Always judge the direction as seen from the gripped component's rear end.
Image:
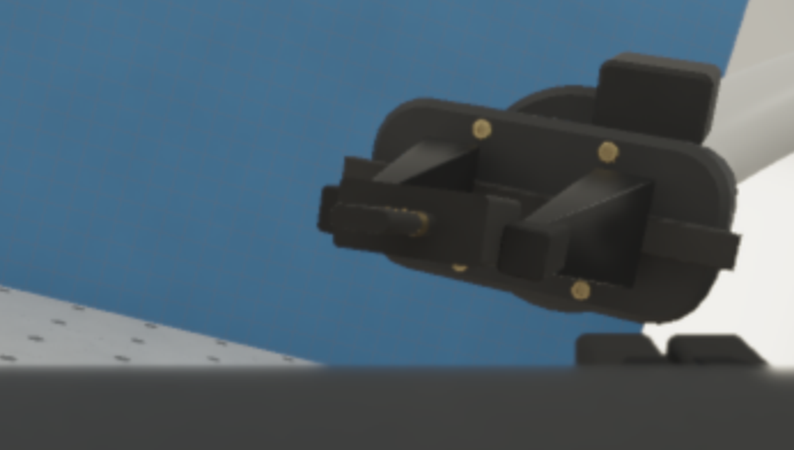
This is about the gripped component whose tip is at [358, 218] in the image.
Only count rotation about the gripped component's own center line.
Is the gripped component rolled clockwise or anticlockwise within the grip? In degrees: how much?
4° clockwise
